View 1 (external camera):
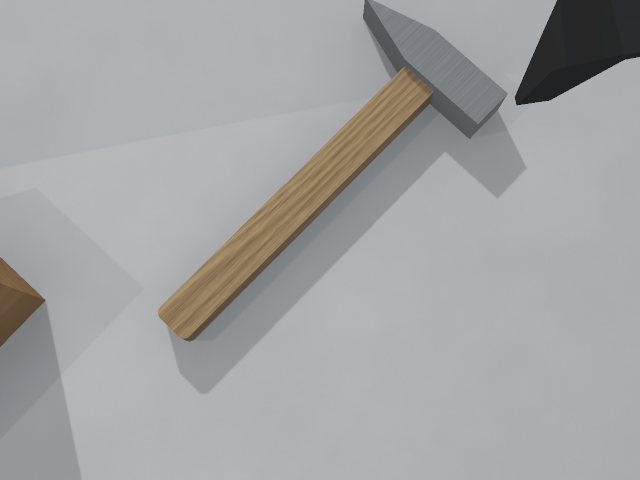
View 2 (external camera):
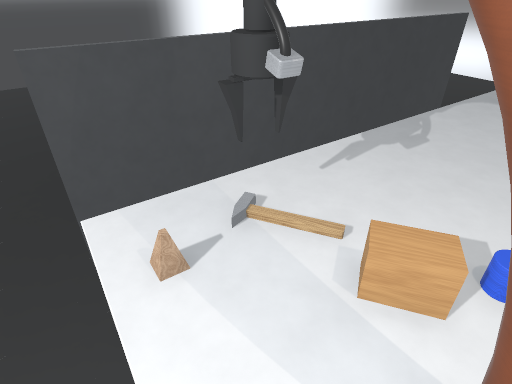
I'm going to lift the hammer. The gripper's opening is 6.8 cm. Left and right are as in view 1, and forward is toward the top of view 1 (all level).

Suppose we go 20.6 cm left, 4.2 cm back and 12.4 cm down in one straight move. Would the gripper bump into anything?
Yes
